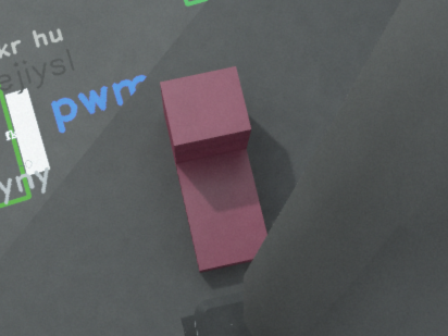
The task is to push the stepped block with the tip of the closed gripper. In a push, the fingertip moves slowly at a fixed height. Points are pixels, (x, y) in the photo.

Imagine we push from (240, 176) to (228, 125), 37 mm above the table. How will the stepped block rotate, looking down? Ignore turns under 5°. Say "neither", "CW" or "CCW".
CCW

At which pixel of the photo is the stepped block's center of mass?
(210, 147)
